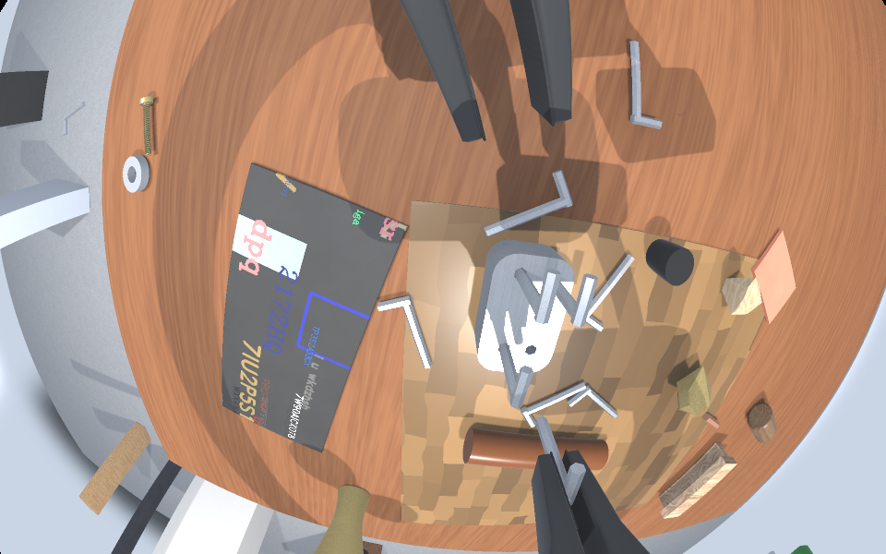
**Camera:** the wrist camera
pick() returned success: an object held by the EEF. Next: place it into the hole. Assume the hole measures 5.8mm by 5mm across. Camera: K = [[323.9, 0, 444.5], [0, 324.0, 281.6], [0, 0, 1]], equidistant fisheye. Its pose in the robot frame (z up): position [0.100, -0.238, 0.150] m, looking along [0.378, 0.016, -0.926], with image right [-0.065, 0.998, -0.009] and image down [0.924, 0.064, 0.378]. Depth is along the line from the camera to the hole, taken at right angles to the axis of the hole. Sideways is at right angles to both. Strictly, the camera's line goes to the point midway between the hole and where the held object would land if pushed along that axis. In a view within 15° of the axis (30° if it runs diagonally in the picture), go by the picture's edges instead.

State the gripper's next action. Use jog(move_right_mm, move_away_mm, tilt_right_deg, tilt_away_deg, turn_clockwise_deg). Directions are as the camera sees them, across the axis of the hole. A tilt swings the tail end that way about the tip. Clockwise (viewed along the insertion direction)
jog(5.9, -10.9, -2, 7, 7)
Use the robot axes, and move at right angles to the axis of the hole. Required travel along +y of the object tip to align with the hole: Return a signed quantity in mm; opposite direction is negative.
0
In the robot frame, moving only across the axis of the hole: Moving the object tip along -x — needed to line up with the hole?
yes
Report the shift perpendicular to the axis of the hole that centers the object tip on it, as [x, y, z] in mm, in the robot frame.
[-12.4, 0.4, 0.0]
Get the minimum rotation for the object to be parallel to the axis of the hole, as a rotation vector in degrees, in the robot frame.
[-2, 7, 0]
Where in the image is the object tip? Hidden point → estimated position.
[540, 420]
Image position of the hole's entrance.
[530, 350]
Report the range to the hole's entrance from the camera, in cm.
15.9 cm
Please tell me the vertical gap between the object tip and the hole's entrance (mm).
35 mm
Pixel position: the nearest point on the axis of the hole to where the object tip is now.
[549, 398]
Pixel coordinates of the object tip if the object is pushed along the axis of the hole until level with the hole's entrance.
[525, 370]
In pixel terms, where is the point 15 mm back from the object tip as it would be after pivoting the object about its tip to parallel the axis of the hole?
[549, 447]
